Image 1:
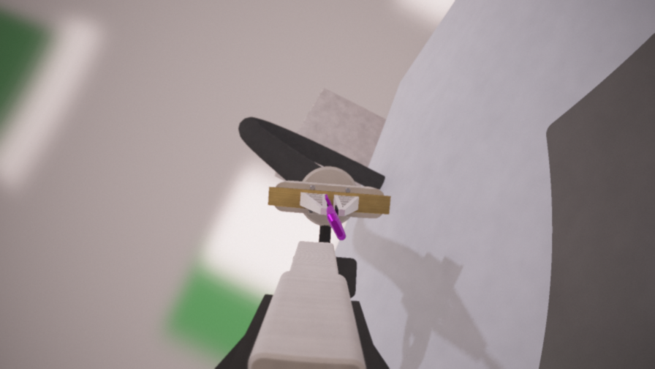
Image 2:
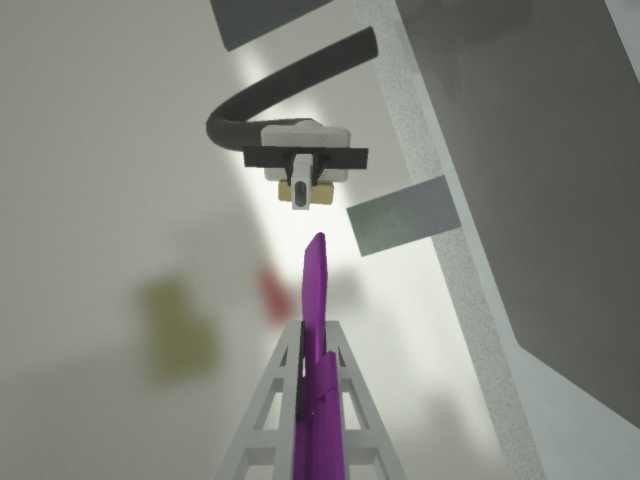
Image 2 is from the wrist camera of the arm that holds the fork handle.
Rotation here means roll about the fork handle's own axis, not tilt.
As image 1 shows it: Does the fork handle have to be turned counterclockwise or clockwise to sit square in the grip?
Clockwise
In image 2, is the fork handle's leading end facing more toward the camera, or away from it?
Away
